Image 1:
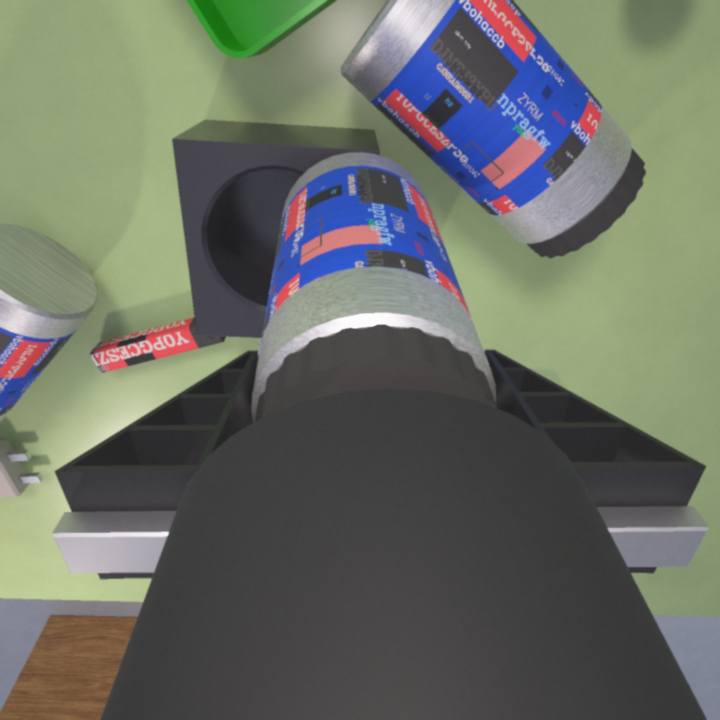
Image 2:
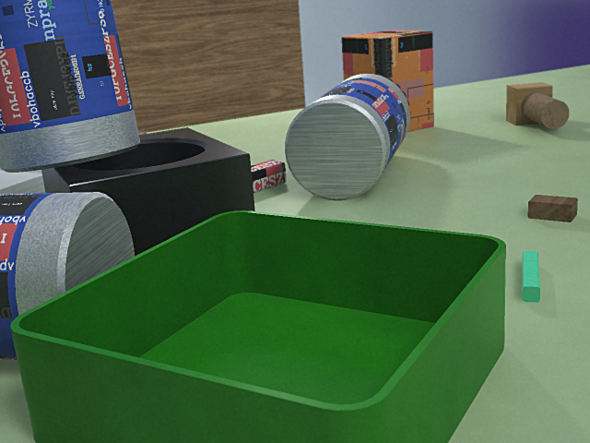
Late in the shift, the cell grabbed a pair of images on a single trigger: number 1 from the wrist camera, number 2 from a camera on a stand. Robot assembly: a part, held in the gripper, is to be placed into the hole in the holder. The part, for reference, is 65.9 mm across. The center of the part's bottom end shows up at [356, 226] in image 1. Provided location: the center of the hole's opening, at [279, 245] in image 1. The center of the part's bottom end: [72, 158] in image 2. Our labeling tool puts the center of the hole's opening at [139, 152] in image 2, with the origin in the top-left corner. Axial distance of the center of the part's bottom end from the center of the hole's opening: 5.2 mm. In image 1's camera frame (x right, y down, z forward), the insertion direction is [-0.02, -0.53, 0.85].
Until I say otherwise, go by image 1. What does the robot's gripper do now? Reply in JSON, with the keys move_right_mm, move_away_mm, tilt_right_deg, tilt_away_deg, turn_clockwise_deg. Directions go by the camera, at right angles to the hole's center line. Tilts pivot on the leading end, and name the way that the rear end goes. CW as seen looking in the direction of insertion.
{"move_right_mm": -33.2, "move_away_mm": 17.7, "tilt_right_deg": -3, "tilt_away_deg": -7, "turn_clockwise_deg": 0}
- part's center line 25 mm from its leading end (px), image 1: [359, 252]
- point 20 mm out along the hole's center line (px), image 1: [273, 261]
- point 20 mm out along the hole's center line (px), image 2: [133, 114]
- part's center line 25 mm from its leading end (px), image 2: [61, 106]
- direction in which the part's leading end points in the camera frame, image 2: [0.16, 0.96, 0.22]
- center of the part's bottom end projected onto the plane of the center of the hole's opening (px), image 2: [74, 169]
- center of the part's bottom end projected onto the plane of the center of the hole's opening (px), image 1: [356, 222]

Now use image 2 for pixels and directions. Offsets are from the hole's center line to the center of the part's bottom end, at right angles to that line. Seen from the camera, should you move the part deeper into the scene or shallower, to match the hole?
Deeper

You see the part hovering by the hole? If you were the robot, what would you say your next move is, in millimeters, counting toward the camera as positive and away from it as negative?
-19.3 mm
